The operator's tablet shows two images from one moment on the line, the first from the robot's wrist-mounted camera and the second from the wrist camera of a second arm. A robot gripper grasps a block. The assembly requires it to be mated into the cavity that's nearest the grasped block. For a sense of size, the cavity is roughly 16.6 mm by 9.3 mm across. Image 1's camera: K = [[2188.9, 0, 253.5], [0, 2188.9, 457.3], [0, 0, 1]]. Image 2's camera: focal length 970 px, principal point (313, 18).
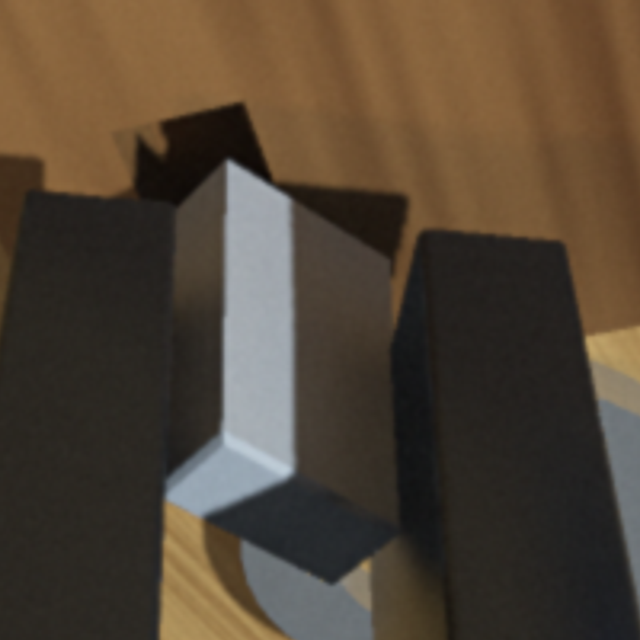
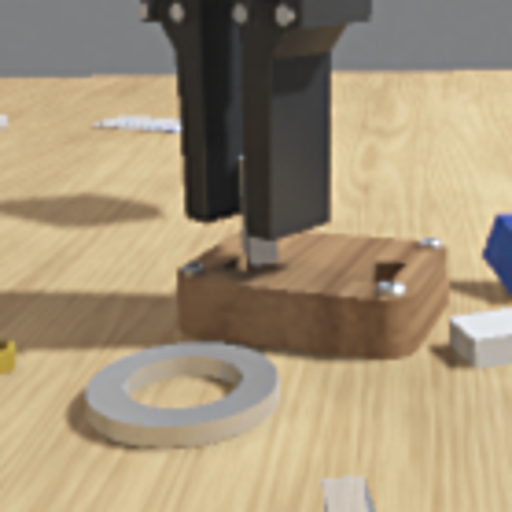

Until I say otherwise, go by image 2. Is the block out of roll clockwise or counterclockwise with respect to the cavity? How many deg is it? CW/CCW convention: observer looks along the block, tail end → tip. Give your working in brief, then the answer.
Across its tip, its midline runs from (248, 257) to (270, 255)
Matched to the cavity, that would run from (249, 255) to (269, 257)
So it's rolled about 35° counterclockwise
Final answer: Counterclockwise, 35 degrees

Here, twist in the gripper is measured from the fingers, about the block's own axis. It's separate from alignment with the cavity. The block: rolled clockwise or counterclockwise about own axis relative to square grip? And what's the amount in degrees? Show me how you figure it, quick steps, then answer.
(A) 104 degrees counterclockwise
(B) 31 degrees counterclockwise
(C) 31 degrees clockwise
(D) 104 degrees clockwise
Across its tip, its midline runs from (248, 257) to (270, 255)
Square in the fingers, that would run from (251, 259) to (267, 253)
So it's rolled about 31° clockwise
Final answer: C

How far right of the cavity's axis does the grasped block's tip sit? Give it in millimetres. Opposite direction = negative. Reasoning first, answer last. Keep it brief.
Tip at (259, 256), cavity at (249, 259)
Gap along the axis ≈ 1.8 mm
Pushed straight in, it lands at (259, 263)
Its miss has a component of 9.9 px right
Scale that way ≈ 3.72 px/mm
Offset = 9.9 / 3.72 = 2.7 mm
Final answer: +2.7

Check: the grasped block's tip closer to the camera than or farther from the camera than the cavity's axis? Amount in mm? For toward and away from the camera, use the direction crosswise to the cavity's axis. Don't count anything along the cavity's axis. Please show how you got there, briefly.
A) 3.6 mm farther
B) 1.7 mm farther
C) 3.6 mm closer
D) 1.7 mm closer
Image 2: tip at (259, 256), cavity at (249, 259)
Image 1: tip at (277, 236), cavity at (213, 208)
Let g be the gap along the axis, d the offset away from image 2's camera, and s the offset to the right in image 2
s ≈ 2.7 mm
In image 2 it looks 0.7 mm out along the axis: 0.95 g + 0.3 d = 0.7
In image 1 it looks 1.8 mm out along the axis: 0.66 g - 0.55 d - 0.52 s = 1.8
Solving: g = 1.9 mm, d = -3.6 mm
Final answer: C
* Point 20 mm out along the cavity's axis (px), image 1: (209, 417)
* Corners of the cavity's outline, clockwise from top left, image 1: (110, 132), (244, 100), (310, 279), (185, 305)
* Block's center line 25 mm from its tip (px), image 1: (279, 510)
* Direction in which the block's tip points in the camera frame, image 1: [0.00, -0.74, 0.68]
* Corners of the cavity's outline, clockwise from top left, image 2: (220, 267), (246, 249), (277, 252), (252, 270)
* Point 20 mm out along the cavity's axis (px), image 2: (247, 186)
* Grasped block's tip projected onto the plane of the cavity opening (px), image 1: (277, 218)
